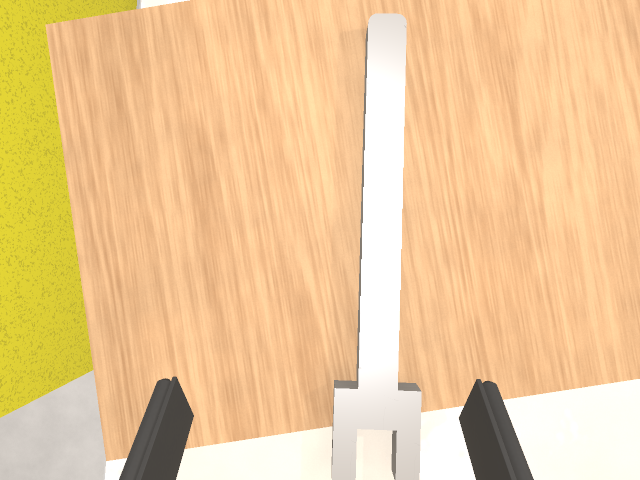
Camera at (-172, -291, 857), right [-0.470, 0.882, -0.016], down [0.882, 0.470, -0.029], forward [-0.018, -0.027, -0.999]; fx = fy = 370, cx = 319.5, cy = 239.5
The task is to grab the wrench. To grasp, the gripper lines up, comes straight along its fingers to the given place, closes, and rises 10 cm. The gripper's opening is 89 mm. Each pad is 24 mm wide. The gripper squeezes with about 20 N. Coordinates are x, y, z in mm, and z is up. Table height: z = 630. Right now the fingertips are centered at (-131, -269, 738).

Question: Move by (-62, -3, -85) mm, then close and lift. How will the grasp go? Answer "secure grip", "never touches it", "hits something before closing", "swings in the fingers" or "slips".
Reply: never touches it

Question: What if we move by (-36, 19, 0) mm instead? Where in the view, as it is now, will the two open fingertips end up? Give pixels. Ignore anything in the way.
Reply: (293, 325) and (574, 326)

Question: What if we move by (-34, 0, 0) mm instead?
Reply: (237, 301) and (516, 302)

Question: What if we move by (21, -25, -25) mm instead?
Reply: (129, 388) and (359, 390)

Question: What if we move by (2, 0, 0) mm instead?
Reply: (183, 401) and (464, 403)

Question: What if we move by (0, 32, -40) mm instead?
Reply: (288, 396) and (499, 397)

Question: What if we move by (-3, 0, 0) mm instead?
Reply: (191, 387) and (471, 390)

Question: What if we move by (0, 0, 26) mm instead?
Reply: (147, 436) and (505, 440)

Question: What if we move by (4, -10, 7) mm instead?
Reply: (141, 402) and (437, 404)
